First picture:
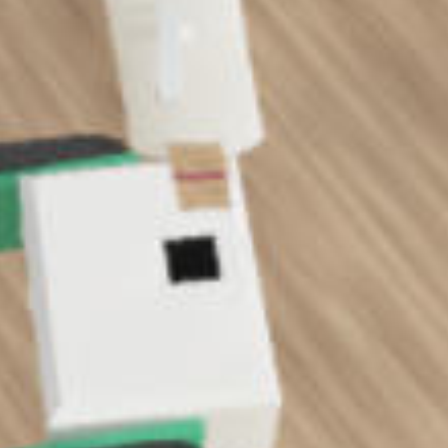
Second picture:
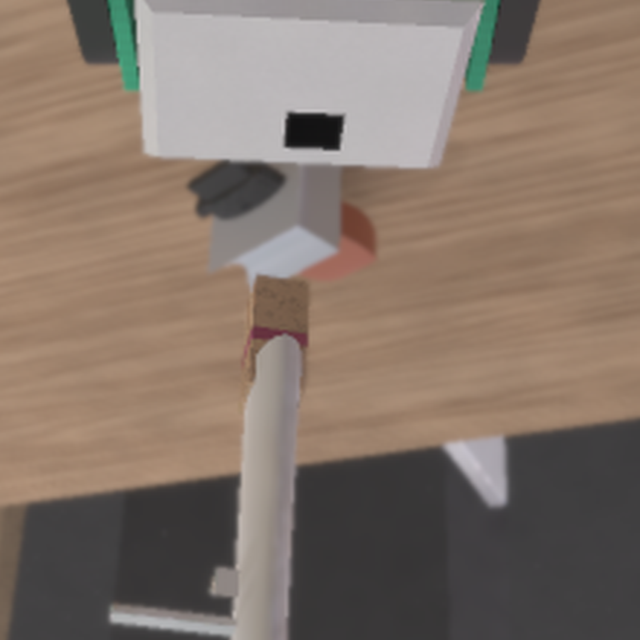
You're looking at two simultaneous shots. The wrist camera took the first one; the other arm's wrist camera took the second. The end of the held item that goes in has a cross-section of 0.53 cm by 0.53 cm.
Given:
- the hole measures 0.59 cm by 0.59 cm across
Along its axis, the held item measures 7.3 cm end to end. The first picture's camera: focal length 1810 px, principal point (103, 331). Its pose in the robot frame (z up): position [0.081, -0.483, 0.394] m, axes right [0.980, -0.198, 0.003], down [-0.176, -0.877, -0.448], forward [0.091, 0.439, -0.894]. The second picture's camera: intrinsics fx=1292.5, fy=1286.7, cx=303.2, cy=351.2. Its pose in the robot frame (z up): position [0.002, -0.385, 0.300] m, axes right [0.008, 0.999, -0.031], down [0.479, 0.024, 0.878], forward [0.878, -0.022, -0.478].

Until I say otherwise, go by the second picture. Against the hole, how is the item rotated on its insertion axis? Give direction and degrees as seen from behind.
Clockwise 8°
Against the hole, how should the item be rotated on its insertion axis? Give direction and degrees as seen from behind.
Anticlockwise 8°
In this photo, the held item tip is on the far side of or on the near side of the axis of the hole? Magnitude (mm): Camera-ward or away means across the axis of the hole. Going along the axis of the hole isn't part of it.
near side, 0.2 mm
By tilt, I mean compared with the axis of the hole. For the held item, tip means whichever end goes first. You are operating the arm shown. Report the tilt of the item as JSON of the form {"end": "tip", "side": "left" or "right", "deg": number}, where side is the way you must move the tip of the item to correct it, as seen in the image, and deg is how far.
{"end": "tip", "side": "left", "deg": 2}
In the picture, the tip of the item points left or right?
right
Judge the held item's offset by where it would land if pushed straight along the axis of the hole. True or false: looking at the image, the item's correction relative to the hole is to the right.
True
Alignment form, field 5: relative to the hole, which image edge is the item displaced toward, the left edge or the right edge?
Left edge
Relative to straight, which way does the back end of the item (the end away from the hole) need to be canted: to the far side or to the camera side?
Far side
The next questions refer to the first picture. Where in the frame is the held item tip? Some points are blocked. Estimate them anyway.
(205, 188)
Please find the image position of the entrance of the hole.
(192, 259)
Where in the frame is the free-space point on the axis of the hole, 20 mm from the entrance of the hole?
(200, 160)
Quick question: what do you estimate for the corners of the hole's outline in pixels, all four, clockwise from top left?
(162, 239), (214, 234), (222, 279), (169, 284)
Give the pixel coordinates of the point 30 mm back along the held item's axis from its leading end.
(175, 20)
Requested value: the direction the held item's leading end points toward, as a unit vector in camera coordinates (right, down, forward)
[0.14, 0.42, 0.90]
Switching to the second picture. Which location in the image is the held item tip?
(277, 294)
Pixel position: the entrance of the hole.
(313, 131)
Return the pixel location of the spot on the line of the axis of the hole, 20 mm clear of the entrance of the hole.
(314, 293)
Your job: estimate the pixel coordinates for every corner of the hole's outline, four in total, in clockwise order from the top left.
(287, 112), (344, 114), (339, 150), (283, 147)
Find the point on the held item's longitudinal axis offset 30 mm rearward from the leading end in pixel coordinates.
(262, 569)
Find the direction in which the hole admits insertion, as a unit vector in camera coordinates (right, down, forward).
[0.00, -0.88, 0.48]
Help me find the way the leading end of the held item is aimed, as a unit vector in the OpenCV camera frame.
[0.03, -0.80, 0.60]
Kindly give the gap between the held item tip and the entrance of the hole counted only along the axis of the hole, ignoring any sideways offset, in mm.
20.2 mm
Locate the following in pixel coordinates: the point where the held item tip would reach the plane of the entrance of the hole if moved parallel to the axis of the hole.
(279, 130)
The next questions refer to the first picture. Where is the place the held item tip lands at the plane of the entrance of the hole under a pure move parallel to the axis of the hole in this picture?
(196, 286)
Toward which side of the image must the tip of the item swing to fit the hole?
Left
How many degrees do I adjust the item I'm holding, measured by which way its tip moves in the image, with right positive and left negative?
-7°
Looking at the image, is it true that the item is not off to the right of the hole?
No
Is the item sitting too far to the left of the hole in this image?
No
